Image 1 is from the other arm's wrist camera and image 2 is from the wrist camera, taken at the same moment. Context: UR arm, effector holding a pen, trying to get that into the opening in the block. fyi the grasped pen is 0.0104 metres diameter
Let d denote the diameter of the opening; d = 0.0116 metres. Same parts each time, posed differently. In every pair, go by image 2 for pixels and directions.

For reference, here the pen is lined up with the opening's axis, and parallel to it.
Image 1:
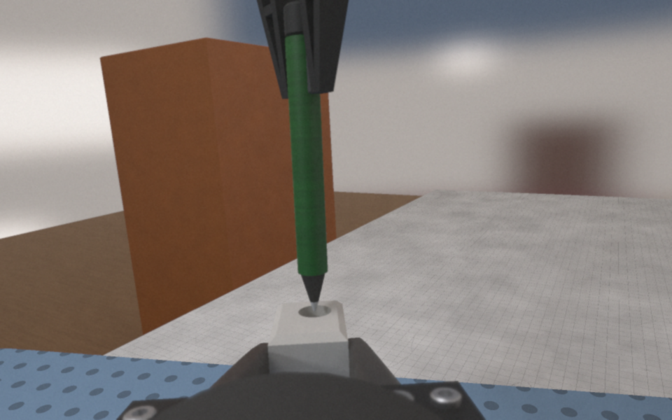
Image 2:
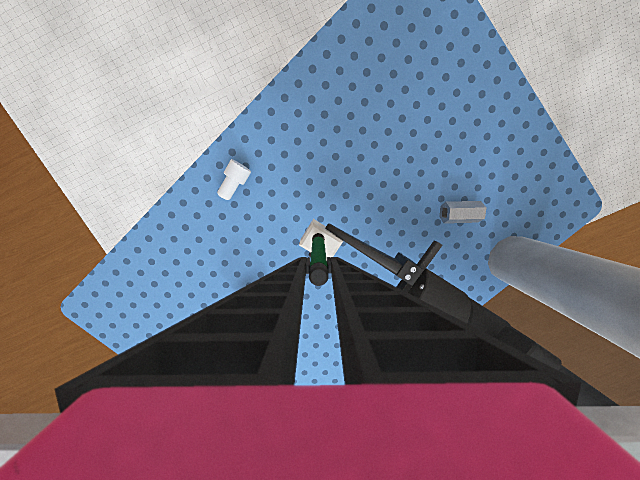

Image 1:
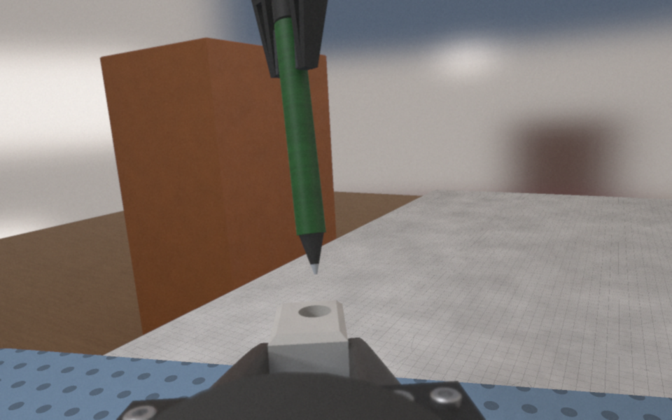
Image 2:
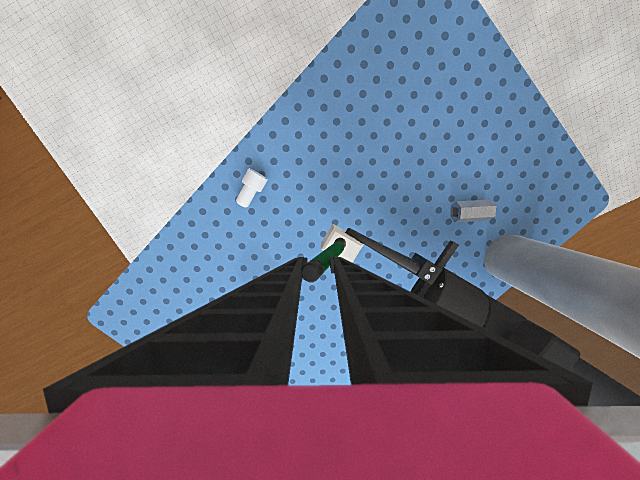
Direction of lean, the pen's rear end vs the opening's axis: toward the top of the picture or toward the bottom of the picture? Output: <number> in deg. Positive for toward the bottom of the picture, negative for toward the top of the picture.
-4

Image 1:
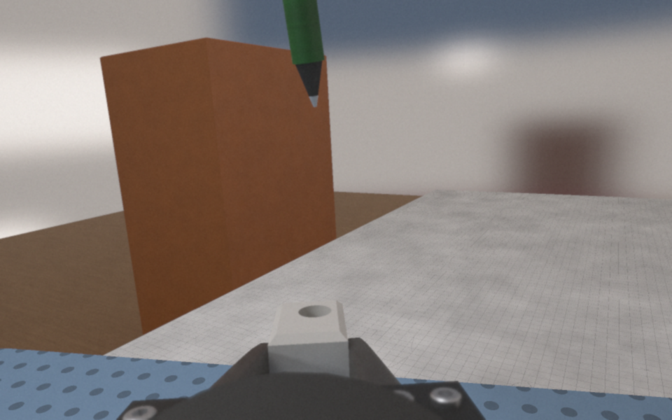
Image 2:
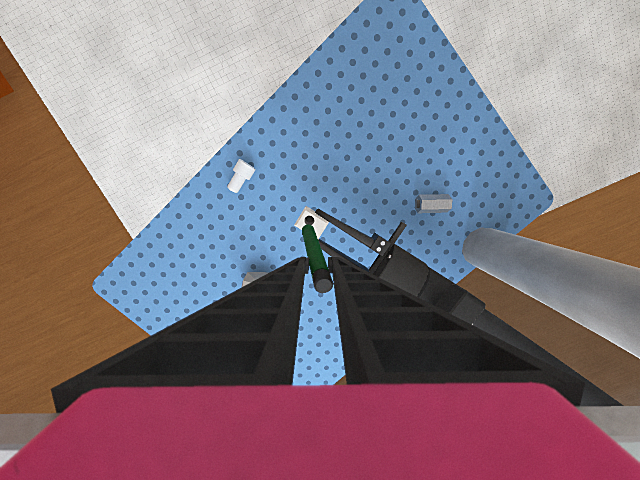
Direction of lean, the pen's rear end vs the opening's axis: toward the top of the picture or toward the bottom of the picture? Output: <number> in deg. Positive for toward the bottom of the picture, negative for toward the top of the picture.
11

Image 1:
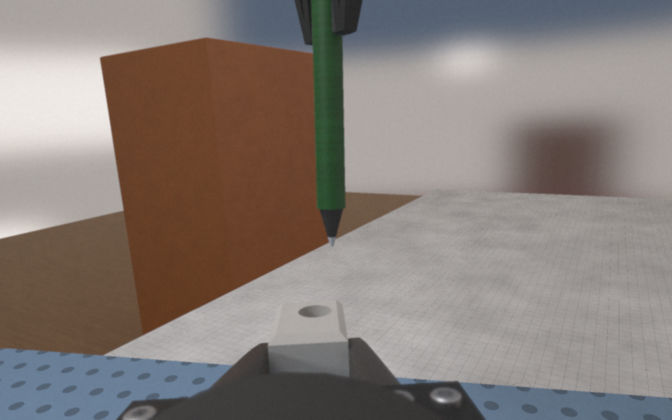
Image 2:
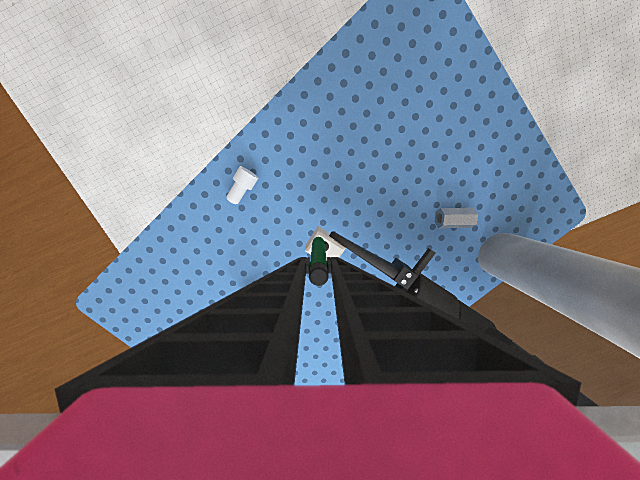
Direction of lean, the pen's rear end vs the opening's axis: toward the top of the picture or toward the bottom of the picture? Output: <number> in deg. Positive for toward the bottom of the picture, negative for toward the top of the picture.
-2
